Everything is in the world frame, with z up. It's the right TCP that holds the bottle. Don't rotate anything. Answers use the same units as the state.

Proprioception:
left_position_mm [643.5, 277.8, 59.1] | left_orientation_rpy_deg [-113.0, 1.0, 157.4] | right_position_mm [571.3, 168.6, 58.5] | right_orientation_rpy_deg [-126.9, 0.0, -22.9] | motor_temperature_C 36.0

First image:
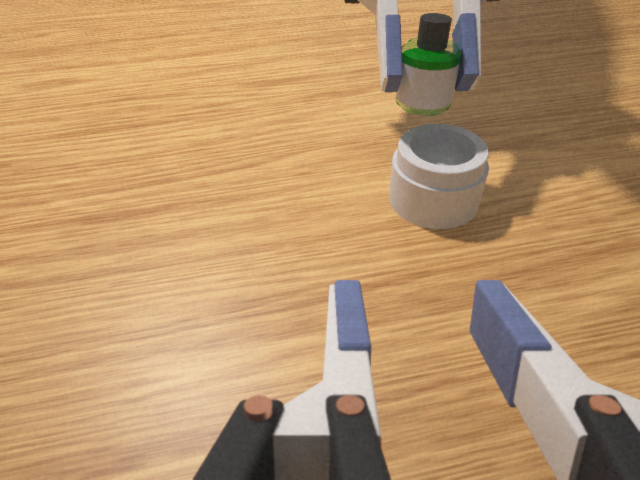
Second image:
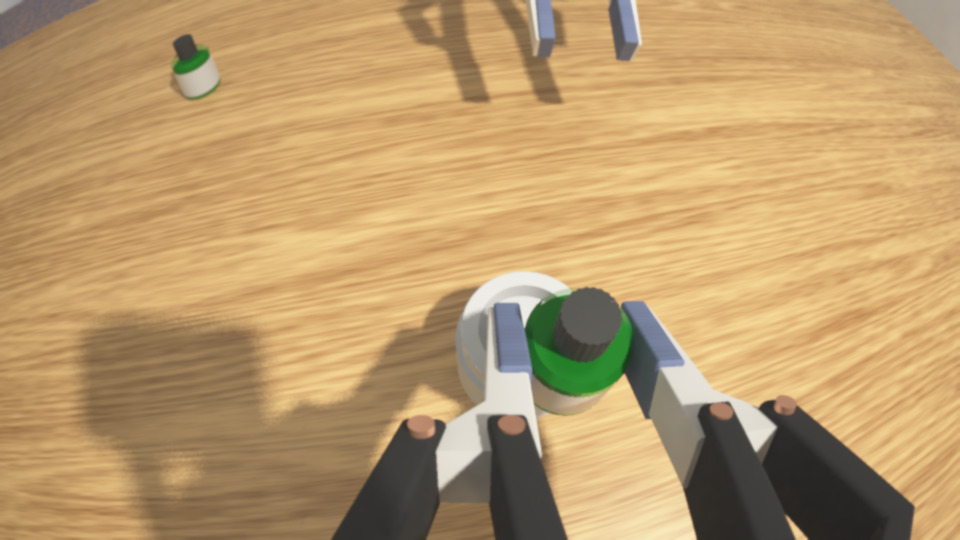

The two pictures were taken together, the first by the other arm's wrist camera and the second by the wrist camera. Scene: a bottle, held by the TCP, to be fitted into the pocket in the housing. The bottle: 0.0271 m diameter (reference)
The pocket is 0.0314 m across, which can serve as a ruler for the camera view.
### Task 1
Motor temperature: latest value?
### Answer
36.0 C
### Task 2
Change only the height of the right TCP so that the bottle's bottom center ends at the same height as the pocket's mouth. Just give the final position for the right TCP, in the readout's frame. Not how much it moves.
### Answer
[571.3, 168.6, 46.9]
